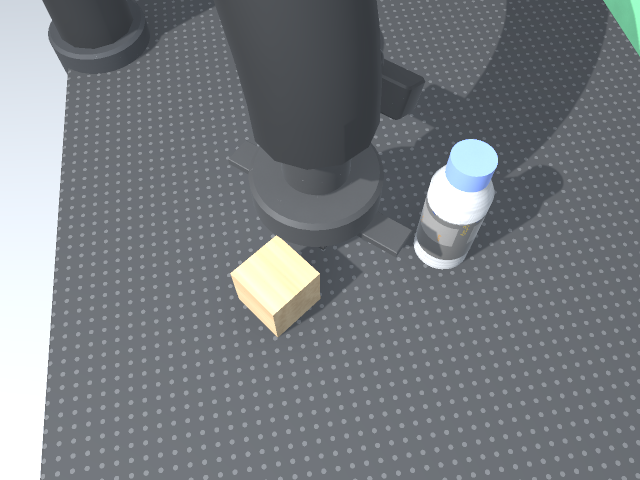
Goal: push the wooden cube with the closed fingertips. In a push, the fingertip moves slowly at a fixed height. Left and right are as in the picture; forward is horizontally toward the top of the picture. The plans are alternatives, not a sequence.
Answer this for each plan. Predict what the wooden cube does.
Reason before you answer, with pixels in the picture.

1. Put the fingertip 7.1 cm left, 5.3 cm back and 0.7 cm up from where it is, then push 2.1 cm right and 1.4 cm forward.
Center of mass: (277, 286)
Path: (214, 302) to (245, 284)
Looking along the push, its line passes 1.5 cm left of the center of mass.
Pushing on the left turns it clockwise.
Answer: It slides, and turns clockwise by about 10° (seen from above).

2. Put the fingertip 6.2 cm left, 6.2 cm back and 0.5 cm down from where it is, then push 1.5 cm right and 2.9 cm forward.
Center of mass: (277, 286)
Path: (228, 321) to (252, 283)
Looking along the push, its line passes 2.2 cm left of the center of mass.
Pushing on the left turns it clockwise.
Answer: It slides, and turns clockwise by about 35° (seen from above).

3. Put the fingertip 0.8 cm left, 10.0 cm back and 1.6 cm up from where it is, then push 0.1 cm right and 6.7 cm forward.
Center of mass: (277, 286)
Path: (304, 366) to (307, 271)
Looking along the push, its line passes 2.1 cm right of the center of mass.
Pushing on the right turns it counterclockwise.
Answer: It slides, and turns counterclockwise by about 35° (seen from above).

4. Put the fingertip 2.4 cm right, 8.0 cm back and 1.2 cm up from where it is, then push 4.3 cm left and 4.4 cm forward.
Center of mass: (277, 286)
Path: (353, 337) to (289, 277)
Looking along the push, its line passes 1.1 cm right of the center of mass.
Pushing on the right turns it counterclockwise.
Answer: It slides, and turns counterclockwise by about 30° (seen from above).

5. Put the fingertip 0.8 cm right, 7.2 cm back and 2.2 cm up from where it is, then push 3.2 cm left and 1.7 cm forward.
Center of mass: (277, 286)
Path: (329, 320) to (281, 296)
Looking along the push, its line passes 0.9 cm left of the center of mass.
Pushing on the left turns it clockwise.
Answer: It slides, and turns clockwise by about 10° (seen from above).
